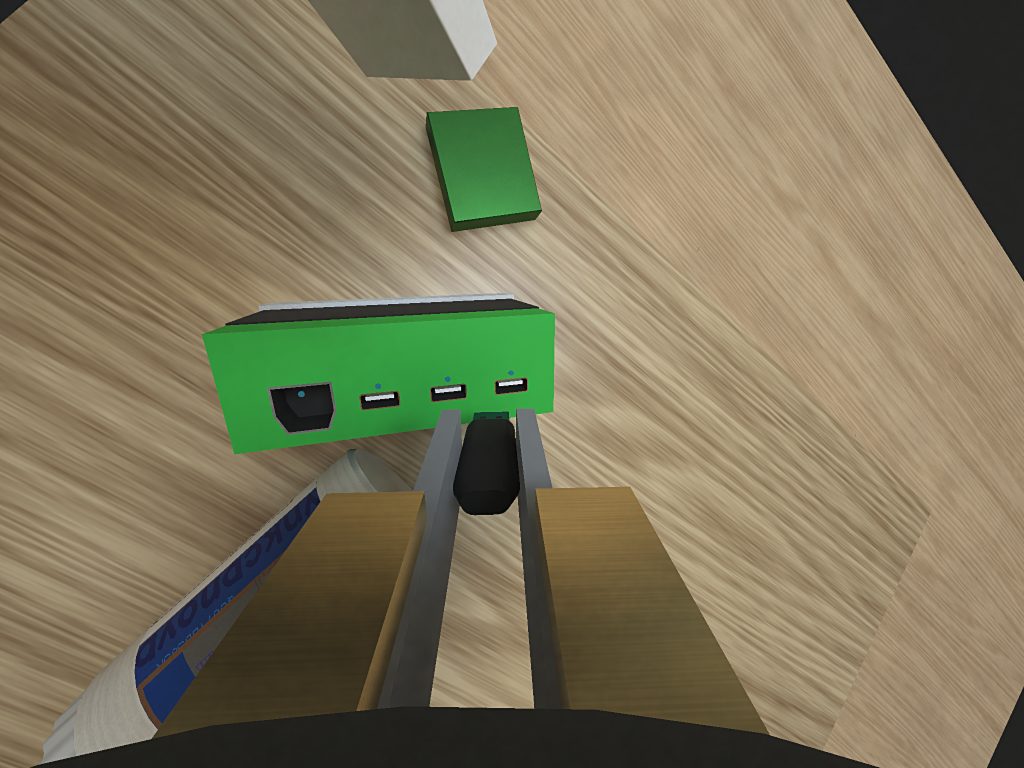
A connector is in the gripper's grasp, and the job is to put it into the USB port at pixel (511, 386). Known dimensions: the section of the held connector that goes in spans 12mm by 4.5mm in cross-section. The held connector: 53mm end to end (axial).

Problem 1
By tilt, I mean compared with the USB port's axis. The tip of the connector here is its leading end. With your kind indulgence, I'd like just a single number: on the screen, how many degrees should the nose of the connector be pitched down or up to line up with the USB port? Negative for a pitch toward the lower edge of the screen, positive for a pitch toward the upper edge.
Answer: +3°

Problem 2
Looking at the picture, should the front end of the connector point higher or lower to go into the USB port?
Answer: higher

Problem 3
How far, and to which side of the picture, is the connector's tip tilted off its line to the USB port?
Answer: 15° to the right

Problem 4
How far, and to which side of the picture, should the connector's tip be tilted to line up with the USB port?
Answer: 15° to the left

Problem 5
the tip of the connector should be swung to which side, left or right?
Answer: left

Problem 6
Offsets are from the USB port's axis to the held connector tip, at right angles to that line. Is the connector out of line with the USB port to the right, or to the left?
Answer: left

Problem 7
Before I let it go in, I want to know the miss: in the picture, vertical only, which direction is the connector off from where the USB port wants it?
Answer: Down
